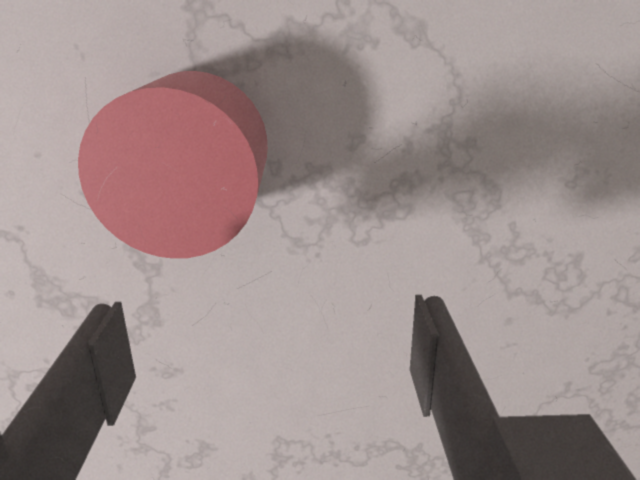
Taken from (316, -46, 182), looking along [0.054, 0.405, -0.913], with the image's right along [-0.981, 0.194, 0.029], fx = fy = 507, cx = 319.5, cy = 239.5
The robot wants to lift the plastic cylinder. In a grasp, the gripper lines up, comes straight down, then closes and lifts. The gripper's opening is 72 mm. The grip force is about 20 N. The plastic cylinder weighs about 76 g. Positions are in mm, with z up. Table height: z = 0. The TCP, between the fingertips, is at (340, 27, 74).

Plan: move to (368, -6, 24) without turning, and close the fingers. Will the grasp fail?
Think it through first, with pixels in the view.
Open fingertips: (58, 182) and (284, 178)
Their height above the table: 24 mm
Way in: clear.
The fingers overlap it by 18 mm from their tips.
Width at the pads: 49 mm
Once gripped, the pads press on it head-on.
Weight: about 76 g
Center of mass: (185, 159), 6 mm horizontally from the middle of where it's gripped
The pads can hold that.
Answer: No
